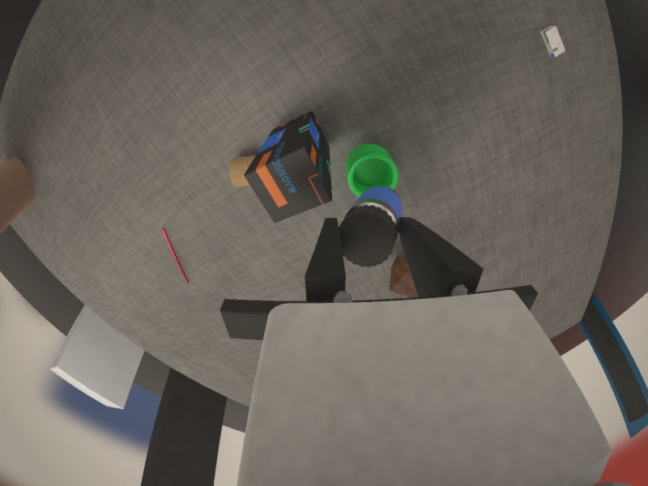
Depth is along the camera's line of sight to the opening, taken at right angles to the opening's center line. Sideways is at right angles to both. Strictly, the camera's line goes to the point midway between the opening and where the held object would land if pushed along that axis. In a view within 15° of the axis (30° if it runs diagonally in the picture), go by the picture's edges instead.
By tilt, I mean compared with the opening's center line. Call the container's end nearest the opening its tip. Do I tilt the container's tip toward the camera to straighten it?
Yes.
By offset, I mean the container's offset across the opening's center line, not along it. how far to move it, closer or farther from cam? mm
closer, 5.8 mm
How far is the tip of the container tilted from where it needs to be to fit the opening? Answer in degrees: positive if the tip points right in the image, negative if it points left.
+11°
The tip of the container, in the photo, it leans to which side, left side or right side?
right
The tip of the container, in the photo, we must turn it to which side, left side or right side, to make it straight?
left
